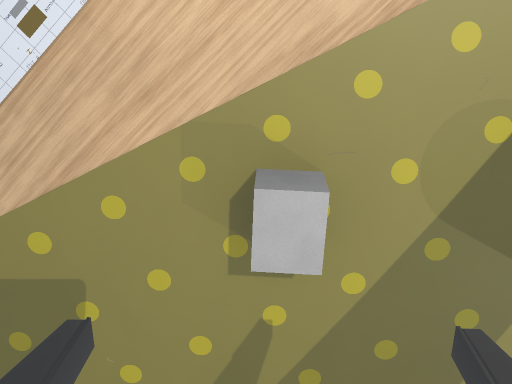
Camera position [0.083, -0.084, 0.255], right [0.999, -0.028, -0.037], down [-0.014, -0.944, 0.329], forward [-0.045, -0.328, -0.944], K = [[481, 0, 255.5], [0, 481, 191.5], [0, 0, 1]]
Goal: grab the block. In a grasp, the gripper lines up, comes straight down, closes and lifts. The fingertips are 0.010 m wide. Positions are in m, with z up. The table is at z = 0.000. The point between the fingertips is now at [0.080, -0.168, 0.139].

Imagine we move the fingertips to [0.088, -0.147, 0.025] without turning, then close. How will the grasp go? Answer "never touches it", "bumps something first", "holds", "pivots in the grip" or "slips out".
never touches it

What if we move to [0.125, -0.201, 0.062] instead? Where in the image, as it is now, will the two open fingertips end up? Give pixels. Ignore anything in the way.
[258, 290] and [486, 295]

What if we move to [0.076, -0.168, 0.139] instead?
[80, 331] and [439, 340]
